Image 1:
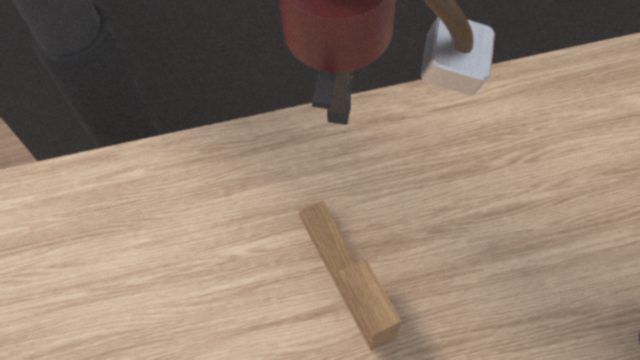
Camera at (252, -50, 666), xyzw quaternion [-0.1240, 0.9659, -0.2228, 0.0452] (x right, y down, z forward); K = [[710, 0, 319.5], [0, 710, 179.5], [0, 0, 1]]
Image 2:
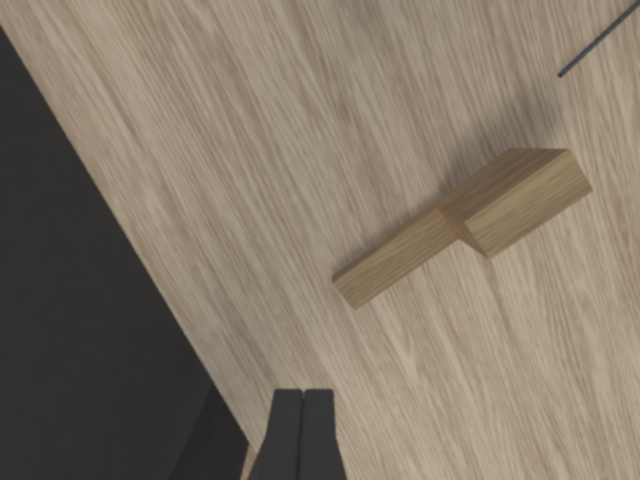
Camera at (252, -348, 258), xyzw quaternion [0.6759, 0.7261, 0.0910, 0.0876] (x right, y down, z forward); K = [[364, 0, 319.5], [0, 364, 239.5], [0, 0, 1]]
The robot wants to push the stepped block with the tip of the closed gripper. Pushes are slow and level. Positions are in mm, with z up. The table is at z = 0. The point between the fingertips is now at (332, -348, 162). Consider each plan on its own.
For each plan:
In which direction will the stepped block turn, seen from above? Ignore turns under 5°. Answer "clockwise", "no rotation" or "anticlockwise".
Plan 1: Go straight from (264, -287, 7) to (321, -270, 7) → anticlockwise
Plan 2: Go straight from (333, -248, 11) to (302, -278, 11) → clockwise
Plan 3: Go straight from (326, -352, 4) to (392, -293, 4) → anticlockwise
